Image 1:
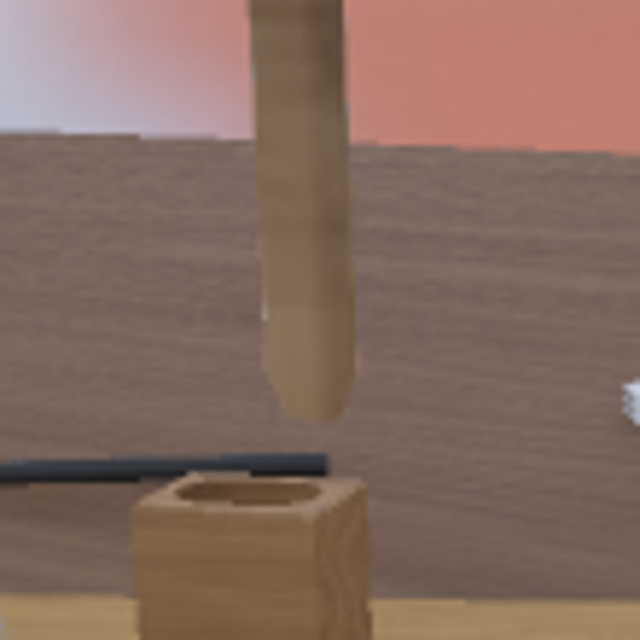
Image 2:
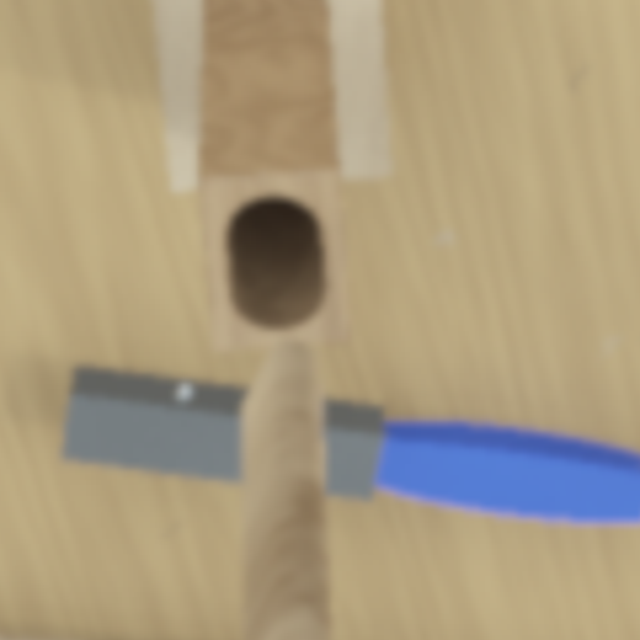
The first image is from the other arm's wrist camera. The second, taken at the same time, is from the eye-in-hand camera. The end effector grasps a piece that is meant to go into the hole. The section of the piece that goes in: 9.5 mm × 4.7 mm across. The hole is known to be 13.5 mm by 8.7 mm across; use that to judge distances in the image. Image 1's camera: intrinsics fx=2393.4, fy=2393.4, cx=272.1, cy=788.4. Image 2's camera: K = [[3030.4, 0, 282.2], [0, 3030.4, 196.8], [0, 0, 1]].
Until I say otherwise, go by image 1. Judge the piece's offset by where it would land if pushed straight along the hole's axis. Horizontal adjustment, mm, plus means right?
-5.8 mm
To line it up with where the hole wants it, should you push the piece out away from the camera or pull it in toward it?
Push out
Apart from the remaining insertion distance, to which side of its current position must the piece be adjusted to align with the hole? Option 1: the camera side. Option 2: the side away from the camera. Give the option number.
2
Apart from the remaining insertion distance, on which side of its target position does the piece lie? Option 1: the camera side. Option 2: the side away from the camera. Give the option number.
1
